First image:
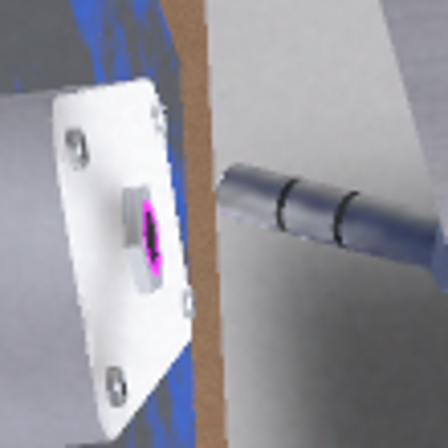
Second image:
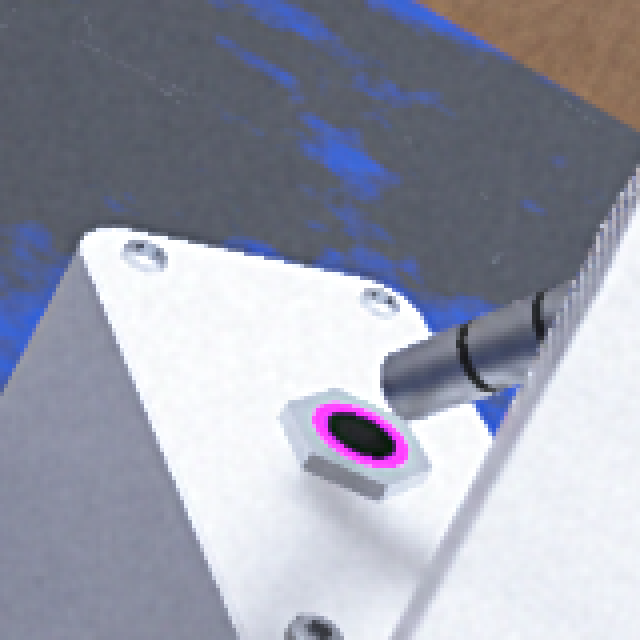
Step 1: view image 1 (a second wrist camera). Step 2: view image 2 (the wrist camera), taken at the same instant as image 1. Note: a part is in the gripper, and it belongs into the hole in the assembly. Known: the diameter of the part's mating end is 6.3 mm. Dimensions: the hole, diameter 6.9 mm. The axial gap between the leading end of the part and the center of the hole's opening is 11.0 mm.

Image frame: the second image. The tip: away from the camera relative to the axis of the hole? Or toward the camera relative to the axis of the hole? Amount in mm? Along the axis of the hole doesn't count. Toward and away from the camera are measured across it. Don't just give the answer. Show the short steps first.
The second image: tip at [397, 389], hole at [361, 435]
The first image: tip at [227, 188], hole at [150, 237]
Let g be the gap along the axis, d the offset away from the second image's camera, and s the offset to the right in the second image
s ≈ 0.7 mm
In the second image it looks 4.6 mm out along the axis: 0.87 g + 0.49 d = 4.6
In the first image it looks -4.4 mm across the axis (down is positive): 0.5 d + 0.87 s = -4.4
Solving: g = 10.9 mm, d = -10.0 mm
Answer: Toward, 10.0 mm

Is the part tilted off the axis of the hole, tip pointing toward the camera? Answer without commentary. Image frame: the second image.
No

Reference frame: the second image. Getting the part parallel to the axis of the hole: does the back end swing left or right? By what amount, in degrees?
Left, 30 deg
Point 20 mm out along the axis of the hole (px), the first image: [319, 216]
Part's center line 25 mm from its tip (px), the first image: [415, 236]
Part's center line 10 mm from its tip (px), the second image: [492, 352]
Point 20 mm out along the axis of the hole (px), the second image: [465, 257]
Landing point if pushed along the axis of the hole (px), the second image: [338, 490]
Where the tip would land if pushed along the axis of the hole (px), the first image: [130, 201]

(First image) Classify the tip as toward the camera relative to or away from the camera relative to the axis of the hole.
Toward
